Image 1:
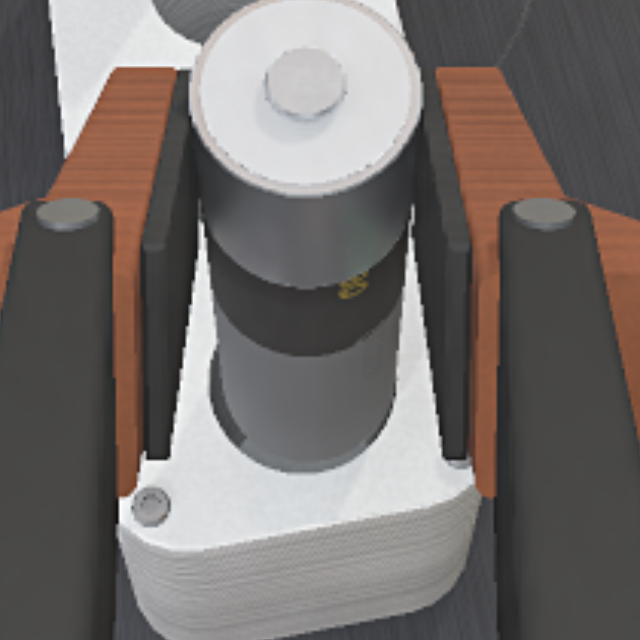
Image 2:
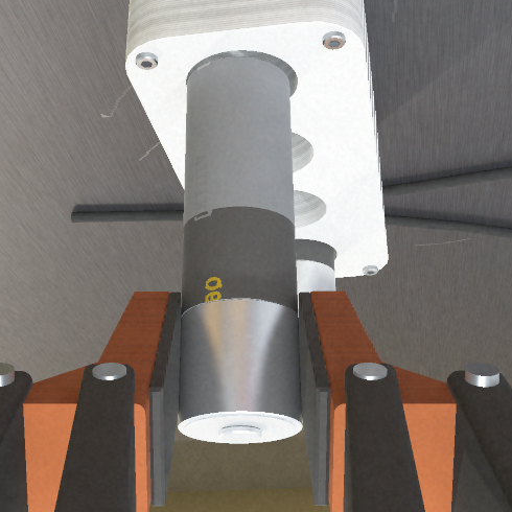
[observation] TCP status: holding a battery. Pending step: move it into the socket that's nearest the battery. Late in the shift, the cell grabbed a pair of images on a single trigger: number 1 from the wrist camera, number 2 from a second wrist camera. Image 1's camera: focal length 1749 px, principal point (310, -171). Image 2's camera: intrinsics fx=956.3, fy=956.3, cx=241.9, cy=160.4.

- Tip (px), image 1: (308, 375)

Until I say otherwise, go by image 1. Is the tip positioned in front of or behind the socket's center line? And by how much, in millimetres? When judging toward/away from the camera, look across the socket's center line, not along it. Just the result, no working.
Behind, 0.3 mm

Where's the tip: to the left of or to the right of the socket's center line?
Right

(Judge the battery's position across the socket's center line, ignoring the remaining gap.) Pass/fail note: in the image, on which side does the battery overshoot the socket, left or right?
Right
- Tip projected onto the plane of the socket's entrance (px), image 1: (308, 376)

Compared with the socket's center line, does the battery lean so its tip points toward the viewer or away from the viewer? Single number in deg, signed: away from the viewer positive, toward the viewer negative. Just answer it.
0
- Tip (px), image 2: (238, 85)
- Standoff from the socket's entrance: 0.2 mm
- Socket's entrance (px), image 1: (302, 378)

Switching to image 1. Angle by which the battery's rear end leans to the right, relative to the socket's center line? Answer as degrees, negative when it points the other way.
0
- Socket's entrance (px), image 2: (242, 83)
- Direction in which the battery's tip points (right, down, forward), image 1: [0.00, 0.61, 0.79]
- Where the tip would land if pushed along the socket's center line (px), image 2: (238, 84)
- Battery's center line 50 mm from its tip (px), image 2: (239, 317)
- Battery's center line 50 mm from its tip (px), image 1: (306, 188)
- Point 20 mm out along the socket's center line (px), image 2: (242, 168)
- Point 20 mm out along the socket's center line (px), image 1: (301, 313)

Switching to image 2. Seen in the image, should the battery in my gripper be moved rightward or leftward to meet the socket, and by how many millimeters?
Rightward, 0.8 mm
